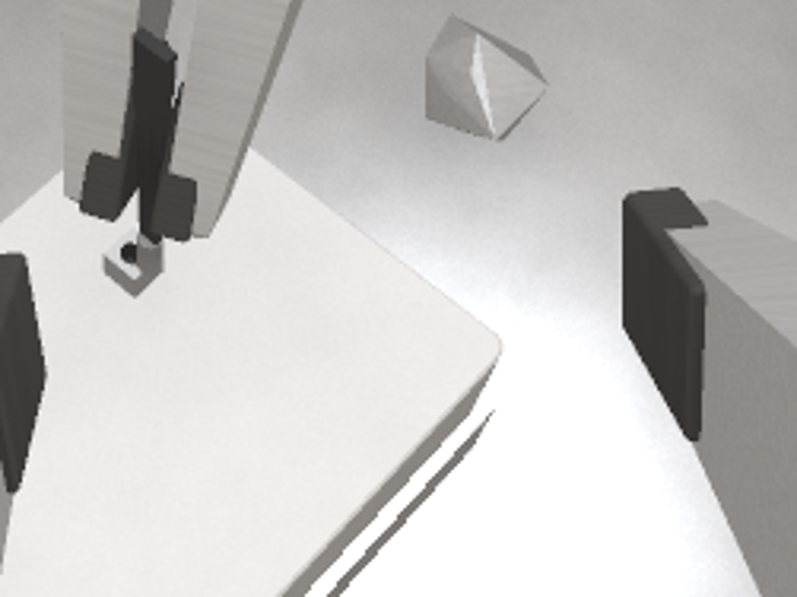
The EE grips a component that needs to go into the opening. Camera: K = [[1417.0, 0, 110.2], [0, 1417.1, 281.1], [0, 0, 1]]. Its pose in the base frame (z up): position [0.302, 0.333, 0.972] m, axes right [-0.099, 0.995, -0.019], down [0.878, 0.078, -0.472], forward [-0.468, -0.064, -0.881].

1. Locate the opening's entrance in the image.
x=133, y=253
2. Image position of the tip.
x=149, y=264
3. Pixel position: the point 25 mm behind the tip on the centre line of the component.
x=151, y=176
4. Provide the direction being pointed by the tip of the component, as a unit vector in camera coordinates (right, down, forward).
[0.01, 0.49, 0.87]
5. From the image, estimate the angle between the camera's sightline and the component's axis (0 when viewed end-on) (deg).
30
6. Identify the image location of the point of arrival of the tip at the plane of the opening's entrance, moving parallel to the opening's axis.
x=149, y=264
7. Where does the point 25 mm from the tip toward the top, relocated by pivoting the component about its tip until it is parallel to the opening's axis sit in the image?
x=150, y=178
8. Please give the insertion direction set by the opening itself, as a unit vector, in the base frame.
[0.00, 0.00, -1.00]
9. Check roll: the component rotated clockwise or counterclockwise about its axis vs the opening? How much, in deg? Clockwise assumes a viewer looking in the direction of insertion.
Can't tell exactly from this view: probably between 23° clockwise and 11° counterclockwise. A closer look or another angle would help.
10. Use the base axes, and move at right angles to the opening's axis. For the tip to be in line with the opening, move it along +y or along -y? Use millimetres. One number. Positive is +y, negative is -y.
-2.7
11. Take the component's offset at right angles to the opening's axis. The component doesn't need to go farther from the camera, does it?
Yes, it does.
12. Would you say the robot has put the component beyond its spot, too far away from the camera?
No
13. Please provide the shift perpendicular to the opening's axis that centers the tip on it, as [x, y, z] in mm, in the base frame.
[-1.9, -2.7, 0.0]
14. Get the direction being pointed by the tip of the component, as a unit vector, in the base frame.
[0.02, 0.00, -1.00]
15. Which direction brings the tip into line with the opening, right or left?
Left
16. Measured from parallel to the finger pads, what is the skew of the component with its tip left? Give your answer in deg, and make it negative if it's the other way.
0
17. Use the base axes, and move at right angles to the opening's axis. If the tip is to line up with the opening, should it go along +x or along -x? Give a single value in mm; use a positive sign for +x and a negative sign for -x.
-1.9
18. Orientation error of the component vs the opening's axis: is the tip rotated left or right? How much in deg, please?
0°
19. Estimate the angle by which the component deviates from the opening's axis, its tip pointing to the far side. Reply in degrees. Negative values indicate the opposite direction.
-1
